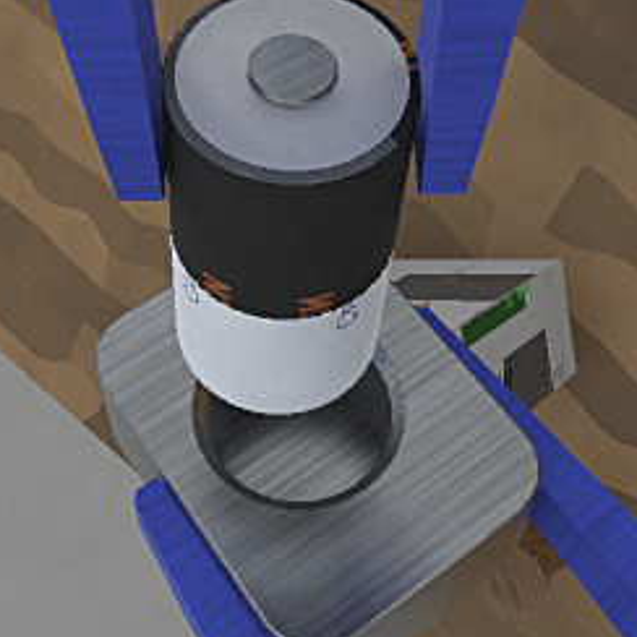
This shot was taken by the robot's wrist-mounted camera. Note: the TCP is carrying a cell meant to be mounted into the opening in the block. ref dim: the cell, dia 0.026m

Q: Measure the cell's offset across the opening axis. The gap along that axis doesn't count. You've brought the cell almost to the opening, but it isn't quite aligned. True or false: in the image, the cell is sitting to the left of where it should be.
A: True

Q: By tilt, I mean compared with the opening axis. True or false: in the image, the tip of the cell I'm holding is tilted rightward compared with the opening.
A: False

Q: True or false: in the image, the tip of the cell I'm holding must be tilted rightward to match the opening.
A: True

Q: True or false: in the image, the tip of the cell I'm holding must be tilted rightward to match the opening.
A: True
